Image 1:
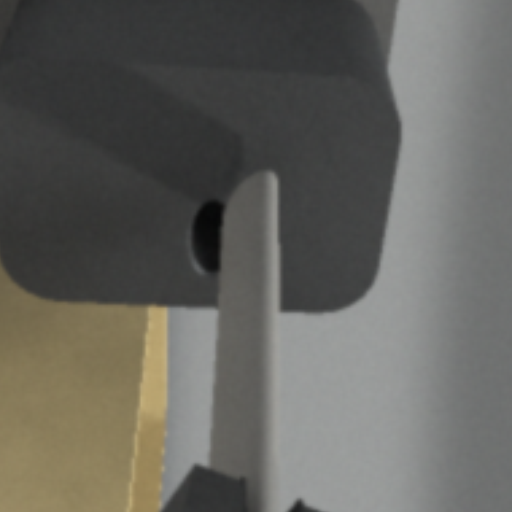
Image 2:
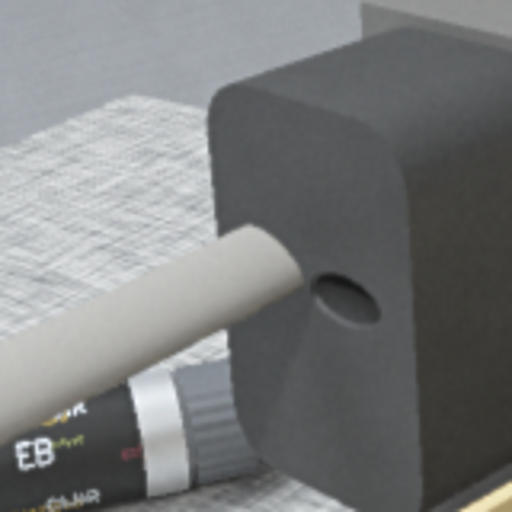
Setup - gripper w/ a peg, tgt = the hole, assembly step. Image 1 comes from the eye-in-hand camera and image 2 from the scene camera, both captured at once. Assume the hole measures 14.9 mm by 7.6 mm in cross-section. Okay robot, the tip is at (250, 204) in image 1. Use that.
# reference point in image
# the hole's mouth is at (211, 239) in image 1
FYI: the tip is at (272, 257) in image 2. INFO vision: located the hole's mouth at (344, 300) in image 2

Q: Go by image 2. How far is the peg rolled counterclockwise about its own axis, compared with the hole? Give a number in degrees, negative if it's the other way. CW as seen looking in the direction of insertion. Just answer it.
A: -26
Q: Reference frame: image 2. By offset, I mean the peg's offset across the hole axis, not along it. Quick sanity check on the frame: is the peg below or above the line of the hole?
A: Above
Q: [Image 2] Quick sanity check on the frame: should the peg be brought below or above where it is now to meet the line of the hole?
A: Below
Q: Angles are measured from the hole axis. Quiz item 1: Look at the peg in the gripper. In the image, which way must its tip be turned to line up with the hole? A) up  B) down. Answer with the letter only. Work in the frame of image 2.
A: B
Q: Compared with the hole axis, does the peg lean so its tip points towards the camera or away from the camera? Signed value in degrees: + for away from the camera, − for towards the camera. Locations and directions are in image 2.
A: 2
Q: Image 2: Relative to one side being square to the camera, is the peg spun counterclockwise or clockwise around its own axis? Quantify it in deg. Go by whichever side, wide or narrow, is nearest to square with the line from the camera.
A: Counterclockwise, 32 deg
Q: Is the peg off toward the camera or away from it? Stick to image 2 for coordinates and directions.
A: away
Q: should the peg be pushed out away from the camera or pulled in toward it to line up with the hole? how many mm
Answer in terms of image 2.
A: pulled in toward the camera, 5.5 mm
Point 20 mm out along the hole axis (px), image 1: (209, 303)
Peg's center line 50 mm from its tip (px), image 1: (244, 409)
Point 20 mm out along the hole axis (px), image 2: (246, 346)
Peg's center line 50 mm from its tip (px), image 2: (9, 388)
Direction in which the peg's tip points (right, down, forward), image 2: [0.66, -0.34, 0.67]
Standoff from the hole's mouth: 5.3 mm
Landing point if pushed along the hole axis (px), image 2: (297, 246)
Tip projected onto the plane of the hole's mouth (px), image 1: (249, 189)
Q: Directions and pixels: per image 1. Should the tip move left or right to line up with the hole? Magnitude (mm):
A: Left, 6.7 mm
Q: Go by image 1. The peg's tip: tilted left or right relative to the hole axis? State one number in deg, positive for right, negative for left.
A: 1
